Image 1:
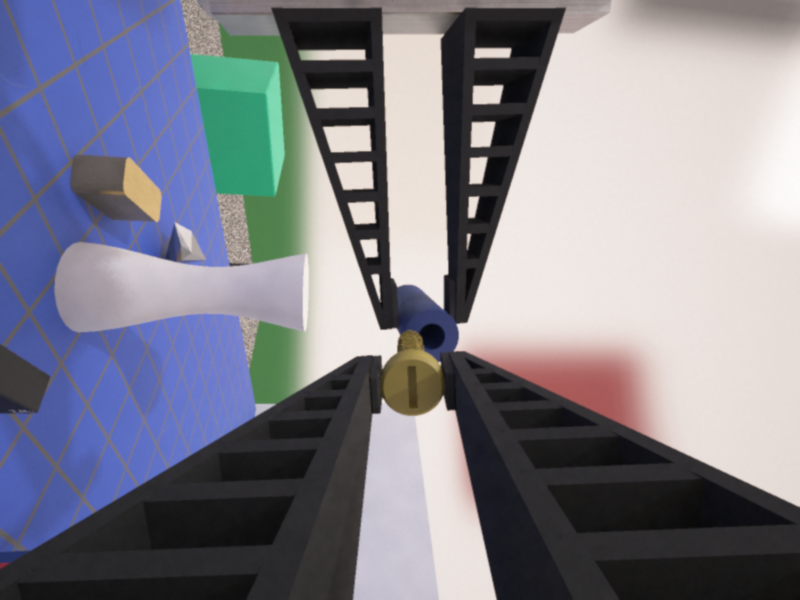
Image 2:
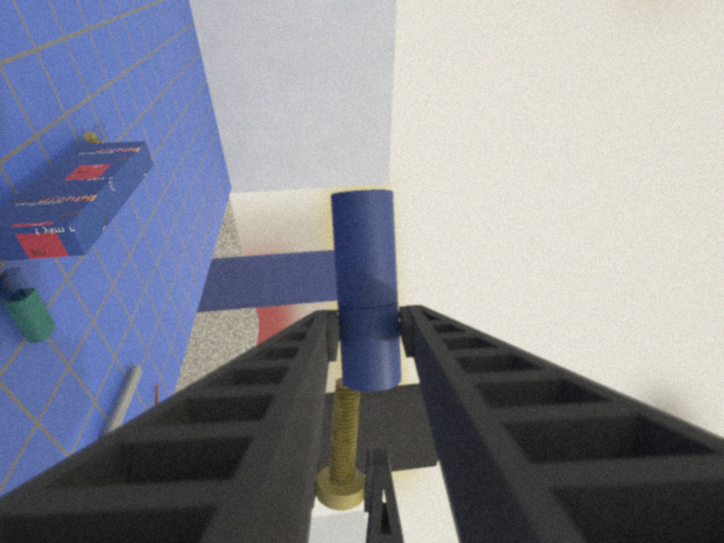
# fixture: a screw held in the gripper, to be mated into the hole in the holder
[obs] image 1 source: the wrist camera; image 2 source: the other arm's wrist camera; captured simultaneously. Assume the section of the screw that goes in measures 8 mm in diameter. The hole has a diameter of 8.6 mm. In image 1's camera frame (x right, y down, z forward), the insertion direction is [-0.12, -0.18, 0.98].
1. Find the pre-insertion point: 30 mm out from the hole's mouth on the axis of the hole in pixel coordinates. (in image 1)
(454, 367)
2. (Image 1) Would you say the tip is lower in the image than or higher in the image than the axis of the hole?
lower
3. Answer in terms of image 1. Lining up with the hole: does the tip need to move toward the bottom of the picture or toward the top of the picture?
up
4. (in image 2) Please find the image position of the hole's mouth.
(372, 379)
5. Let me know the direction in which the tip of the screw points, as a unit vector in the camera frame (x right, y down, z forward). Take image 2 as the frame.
[0.07, -0.99, -0.12]
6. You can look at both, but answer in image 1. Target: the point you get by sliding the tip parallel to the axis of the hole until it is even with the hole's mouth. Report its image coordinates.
(409, 341)
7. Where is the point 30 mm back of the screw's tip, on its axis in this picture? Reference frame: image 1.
(411, 376)
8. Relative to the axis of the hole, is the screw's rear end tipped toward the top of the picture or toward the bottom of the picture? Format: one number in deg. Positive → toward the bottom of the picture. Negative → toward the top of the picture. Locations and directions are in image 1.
1
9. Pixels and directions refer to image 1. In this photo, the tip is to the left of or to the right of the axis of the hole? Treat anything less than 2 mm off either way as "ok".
left
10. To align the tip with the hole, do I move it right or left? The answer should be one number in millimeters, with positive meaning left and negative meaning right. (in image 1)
-7.1
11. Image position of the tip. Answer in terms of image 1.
(409, 341)
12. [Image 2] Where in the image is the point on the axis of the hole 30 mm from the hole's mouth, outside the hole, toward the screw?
(377, 473)
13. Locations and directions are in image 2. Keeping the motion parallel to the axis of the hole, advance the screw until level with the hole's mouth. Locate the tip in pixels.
(348, 379)
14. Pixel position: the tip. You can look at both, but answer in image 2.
(348, 381)
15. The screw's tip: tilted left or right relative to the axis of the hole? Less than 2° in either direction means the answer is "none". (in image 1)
right
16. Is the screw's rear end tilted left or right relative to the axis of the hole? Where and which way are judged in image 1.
left
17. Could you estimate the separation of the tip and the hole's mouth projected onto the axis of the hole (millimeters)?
0.6 mm
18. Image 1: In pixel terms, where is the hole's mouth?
(431, 336)
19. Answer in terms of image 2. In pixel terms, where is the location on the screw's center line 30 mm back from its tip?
(341, 474)
